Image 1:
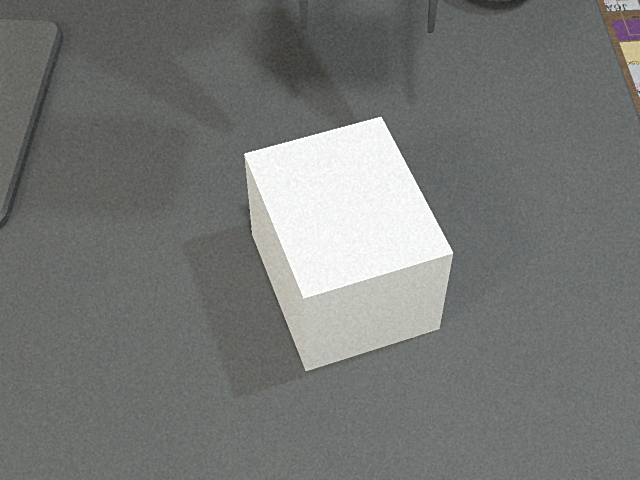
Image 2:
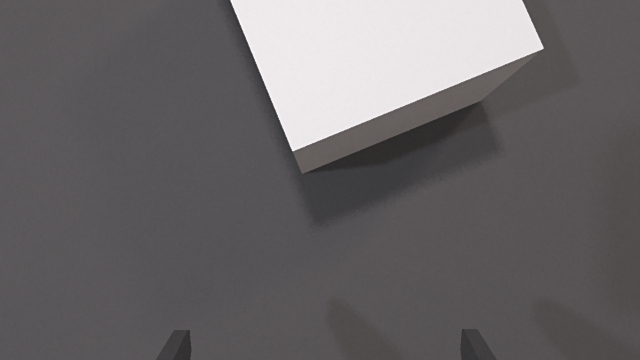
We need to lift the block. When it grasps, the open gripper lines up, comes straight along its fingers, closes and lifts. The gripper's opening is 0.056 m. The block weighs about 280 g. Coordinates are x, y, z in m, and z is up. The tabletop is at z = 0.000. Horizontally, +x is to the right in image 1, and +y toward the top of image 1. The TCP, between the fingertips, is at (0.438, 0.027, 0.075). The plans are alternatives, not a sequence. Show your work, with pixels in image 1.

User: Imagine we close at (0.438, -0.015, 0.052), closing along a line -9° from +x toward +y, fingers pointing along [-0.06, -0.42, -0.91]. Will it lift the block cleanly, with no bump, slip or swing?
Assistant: Open fingertips: (306, 125) and (428, 139)
Their height above the table: 0.052 m
Way in: clear.
The fingers overlap it by 0.009 m from their tips.
They meet a corner or a slope.
That's too steep for friction to hold.
Answer: No

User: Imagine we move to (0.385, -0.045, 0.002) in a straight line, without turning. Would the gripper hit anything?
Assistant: Path of the gripper's tip: (367, 29) to (254, 249)
Height above the table: 0.075 m to 0.002 m
After 0.063 m, a finger hits the block at (370, 151).
Answer: Yes
